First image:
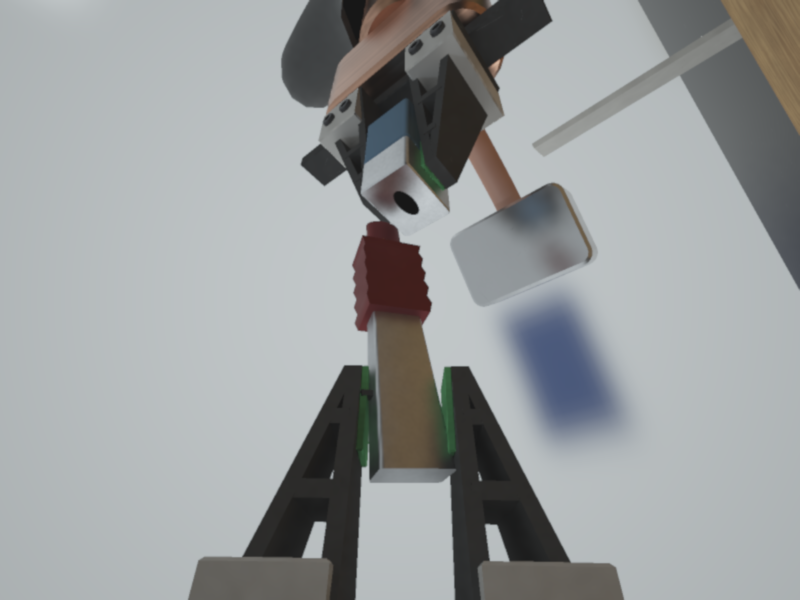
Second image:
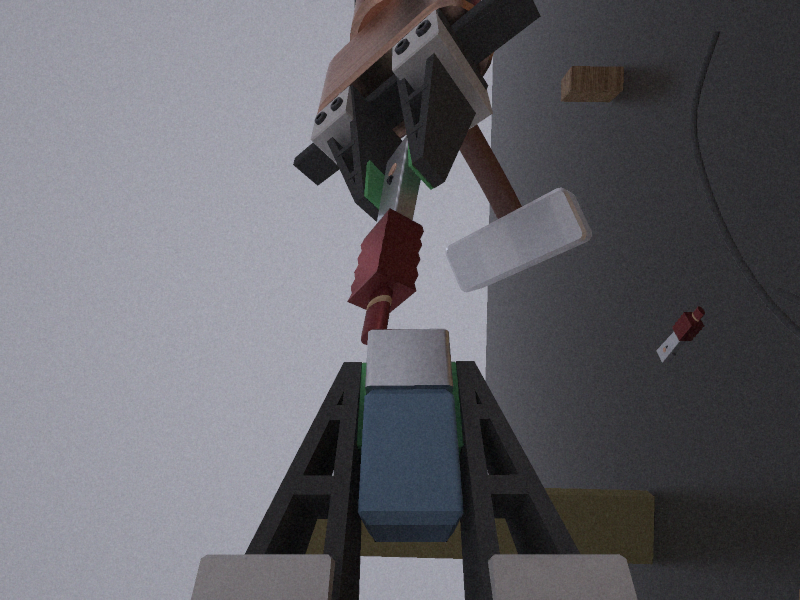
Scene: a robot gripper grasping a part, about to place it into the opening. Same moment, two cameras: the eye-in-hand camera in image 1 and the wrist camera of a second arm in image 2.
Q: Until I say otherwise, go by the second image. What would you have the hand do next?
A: Swing the part's tail end 7° left and 3° away from the camera, pivoting on its tip. Roll it 33° clockwise, as seen from its tail end. Move the part 8.0 mm right and 0.9 mm toward the camera. Then slide it straight in.
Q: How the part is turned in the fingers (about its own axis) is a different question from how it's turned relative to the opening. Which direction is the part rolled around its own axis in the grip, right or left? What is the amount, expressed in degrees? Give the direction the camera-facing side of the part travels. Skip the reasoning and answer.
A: left, 19°
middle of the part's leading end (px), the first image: (382, 227)
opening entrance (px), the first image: (406, 203)
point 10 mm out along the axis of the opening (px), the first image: (406, 228)
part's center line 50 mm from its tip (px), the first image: (402, 389)
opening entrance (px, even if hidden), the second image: (408, 354)
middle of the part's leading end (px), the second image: (373, 337)
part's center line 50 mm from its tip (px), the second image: (400, 189)
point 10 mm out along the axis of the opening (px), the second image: (408, 316)
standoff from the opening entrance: 4.8 mm
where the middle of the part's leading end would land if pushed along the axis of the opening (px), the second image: (372, 356)
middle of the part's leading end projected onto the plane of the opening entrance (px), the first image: (382, 215)
